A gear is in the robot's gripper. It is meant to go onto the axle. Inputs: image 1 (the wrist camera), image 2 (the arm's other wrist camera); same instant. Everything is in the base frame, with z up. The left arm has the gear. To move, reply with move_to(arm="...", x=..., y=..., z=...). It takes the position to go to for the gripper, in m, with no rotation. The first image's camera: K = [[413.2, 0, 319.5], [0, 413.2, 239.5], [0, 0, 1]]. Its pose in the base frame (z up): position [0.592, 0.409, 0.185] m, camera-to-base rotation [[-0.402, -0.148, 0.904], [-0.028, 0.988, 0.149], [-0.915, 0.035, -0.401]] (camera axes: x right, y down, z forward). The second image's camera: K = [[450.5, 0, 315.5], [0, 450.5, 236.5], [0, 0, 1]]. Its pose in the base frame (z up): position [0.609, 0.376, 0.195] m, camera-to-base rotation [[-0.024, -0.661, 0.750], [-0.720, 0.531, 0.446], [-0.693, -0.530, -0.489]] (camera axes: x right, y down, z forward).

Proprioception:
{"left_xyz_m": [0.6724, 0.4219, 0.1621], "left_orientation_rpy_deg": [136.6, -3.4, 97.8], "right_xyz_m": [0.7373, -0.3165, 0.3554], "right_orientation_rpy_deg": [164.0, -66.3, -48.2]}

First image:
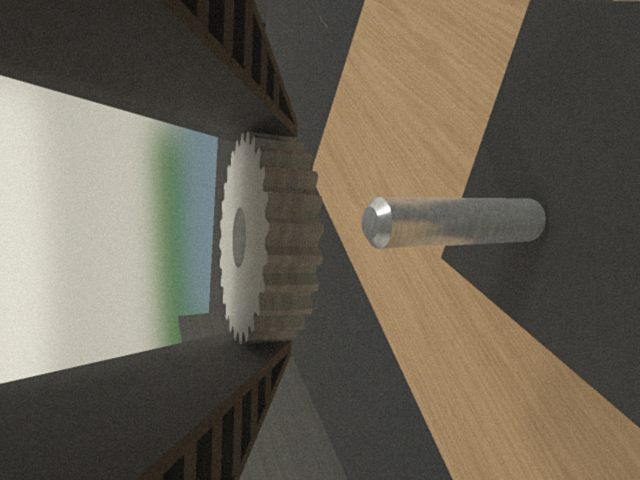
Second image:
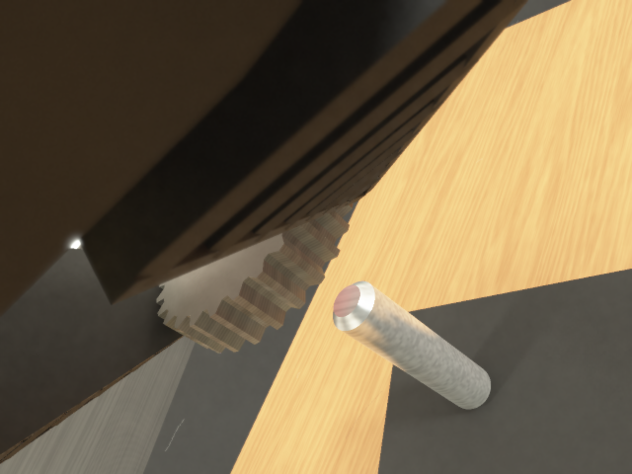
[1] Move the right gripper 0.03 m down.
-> move_to(arm="right", x=0.7373, y=-0.3165, z=0.3254)
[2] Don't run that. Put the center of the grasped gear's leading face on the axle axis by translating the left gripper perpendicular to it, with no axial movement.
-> move_to(arm="left", x=0.6701, y=0.4188, z=0.1621)
